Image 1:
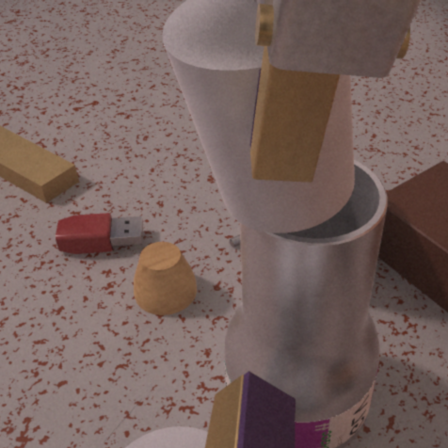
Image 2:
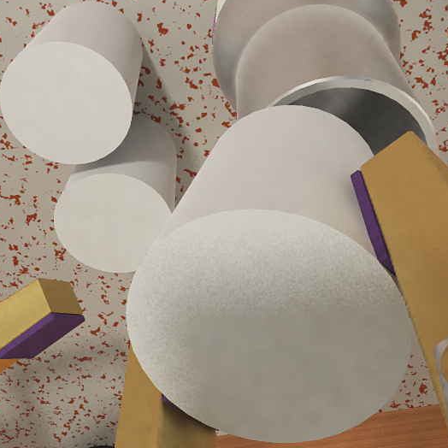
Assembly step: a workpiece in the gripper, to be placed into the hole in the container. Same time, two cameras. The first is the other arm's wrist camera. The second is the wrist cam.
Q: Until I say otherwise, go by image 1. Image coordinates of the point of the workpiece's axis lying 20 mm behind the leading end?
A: [273, 110]

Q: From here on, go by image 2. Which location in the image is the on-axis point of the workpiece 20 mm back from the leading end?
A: [279, 248]

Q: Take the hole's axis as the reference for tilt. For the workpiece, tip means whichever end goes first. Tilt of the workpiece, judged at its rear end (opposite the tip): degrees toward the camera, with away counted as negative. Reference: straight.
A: 8°

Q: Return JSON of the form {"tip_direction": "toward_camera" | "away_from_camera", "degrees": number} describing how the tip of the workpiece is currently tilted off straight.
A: {"tip_direction": "away_from_camera", "degrees": 8}

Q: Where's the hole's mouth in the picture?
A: [337, 170]

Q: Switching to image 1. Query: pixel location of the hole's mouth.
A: [313, 192]

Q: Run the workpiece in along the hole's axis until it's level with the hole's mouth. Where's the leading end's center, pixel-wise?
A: [287, 209]

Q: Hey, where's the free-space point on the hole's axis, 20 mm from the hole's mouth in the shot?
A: [318, 120]

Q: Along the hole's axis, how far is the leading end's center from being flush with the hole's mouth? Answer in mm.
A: 7.3 mm

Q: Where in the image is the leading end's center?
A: [288, 184]

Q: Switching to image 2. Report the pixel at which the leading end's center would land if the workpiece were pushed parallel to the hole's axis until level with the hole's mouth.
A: [287, 166]

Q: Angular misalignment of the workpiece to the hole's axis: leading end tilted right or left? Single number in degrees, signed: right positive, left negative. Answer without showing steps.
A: 8

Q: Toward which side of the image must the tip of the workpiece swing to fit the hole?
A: Left

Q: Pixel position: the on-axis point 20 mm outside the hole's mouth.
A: [355, 236]

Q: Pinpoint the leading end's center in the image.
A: [290, 188]

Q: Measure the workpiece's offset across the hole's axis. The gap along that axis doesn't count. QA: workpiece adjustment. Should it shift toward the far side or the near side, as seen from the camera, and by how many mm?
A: Far side, 2.8 mm

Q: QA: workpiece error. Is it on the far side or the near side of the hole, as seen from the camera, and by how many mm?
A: Near side, 2.8 mm

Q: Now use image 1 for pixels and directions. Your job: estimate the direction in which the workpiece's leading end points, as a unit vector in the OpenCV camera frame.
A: [0.13, 0.67, 0.73]
